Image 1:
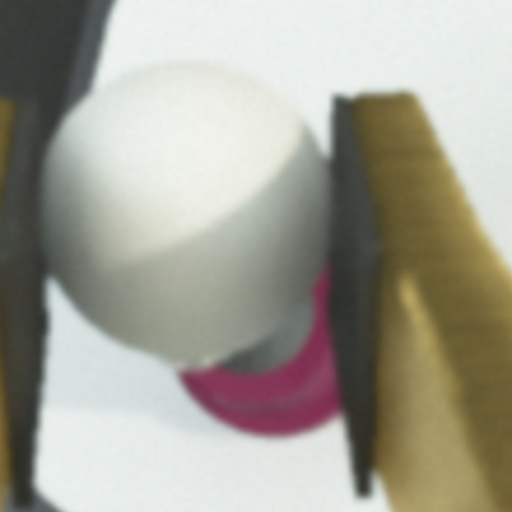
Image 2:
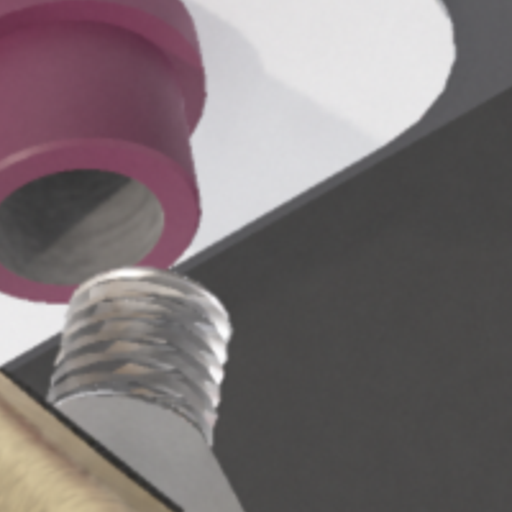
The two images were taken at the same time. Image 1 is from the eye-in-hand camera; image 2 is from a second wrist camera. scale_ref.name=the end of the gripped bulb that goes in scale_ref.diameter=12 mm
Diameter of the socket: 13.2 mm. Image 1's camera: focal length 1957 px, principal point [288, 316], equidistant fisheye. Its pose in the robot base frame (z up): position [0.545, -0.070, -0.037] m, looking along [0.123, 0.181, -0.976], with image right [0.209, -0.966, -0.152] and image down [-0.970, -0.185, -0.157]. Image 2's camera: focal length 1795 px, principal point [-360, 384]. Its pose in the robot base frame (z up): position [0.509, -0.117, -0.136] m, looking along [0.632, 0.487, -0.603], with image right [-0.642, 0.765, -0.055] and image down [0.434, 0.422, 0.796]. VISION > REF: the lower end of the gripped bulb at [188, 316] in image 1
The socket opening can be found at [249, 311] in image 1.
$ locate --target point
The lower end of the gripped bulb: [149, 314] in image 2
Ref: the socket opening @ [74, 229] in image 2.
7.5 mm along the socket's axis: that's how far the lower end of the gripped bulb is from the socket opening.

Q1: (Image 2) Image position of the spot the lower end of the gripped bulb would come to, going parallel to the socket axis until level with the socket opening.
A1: [137, 238]
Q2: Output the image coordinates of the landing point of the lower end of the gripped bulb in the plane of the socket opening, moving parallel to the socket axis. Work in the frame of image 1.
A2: [203, 327]
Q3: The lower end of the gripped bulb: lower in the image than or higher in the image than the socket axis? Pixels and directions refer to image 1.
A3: lower
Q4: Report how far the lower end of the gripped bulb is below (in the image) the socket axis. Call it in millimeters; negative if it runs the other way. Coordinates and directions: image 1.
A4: 1.6
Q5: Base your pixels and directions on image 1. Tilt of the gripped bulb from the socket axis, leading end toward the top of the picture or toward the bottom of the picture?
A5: down
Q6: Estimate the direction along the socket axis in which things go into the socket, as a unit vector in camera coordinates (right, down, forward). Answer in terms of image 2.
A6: [0.06, -0.80, 0.60]
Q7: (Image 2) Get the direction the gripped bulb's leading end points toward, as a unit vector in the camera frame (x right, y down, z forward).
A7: [0.30, -0.80, 0.52]
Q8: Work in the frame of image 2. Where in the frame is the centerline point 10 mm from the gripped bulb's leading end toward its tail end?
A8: [127, 423]
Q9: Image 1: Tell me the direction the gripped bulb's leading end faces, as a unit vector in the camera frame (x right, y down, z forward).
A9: [-0.04, 0.33, 0.94]
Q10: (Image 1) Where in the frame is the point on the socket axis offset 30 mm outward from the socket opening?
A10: [190, 255]
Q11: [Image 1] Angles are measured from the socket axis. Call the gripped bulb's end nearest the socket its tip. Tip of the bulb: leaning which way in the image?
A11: Left
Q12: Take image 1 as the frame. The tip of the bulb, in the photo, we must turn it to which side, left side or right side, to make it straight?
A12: right
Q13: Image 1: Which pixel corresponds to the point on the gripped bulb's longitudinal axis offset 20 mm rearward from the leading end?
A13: [186, 240]
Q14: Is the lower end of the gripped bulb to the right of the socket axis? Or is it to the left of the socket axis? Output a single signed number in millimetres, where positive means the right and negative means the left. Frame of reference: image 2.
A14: 4.5
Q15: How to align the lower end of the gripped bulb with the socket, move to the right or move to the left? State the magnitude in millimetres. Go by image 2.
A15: 4.5 mm left
